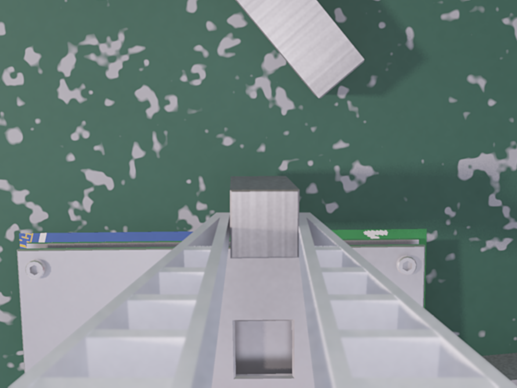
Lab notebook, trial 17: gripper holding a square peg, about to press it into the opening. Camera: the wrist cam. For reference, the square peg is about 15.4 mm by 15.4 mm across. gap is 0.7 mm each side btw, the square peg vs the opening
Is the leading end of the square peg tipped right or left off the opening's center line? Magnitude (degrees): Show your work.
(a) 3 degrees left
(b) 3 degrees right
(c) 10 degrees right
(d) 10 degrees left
Leading end at (258, 203)
30 mm back along its center line: (263, 220)
If it were straight, that would be at (257, 224)
The difference has a component of 6.1 px right
At about 4.3 px/mm, that's 6.1 / 4.3 = 1.4 mm
Its back end leans asin(1.4 / 30) = 3° that way, so its leading end points left
So: a

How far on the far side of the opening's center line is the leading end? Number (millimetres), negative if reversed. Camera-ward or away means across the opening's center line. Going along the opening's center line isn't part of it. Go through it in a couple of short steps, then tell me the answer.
Leading end at (258, 203), opening at (263, 349)
Gap along the axis ≈ 2.1 mm
Pushed straight in, it lands at (258, 202)
Its miss has a component of 147.2 px closer to the camera
Scale that way ≈ 3.37 px/mm
Offset = 147.2 / 3.37 = 43.7 mm
So: -43.7

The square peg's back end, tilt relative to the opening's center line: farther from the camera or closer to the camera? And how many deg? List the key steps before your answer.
Leading end at (258, 203)
30 mm back along its center line: (263, 220)
If it were straight, that would be at (257, 224)
The difference has a component of 4.9 px closer to the camera
At about 4.23 px/mm, that's 4.9 / 4.23 = 1.2 mm
Its back end leans asin(1.2 / 30) = 2° that way, so its leading end points farther from the camera
So: closer, 2 degrees
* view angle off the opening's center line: 23 degrees
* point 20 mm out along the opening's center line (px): (263, 380)
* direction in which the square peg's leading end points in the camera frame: [-0.05, -0.09, 0.99]
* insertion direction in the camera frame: [0.00, -0.13, 0.99]
